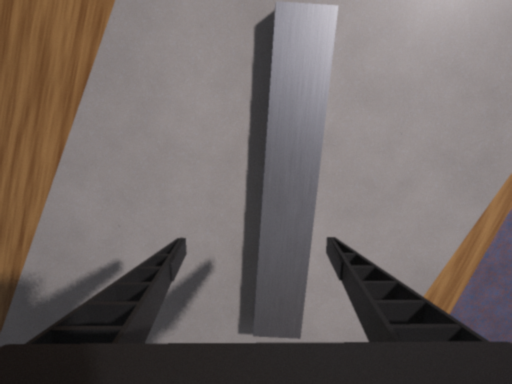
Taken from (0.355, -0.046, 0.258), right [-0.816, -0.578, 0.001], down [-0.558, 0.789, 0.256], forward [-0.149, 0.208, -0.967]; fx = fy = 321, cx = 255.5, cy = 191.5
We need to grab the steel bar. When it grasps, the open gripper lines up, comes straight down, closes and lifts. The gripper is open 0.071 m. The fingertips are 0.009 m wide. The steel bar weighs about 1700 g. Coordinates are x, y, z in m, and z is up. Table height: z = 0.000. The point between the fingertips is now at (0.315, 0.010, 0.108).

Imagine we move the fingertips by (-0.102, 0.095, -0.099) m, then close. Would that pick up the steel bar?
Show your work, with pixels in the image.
Open fingertips: (247, 337) and (325, 337)
Their height above the table: 0.009 m
Way in: clear.
Between the pads: nothing. They close 0.004 m to the side of it.
Answer: No
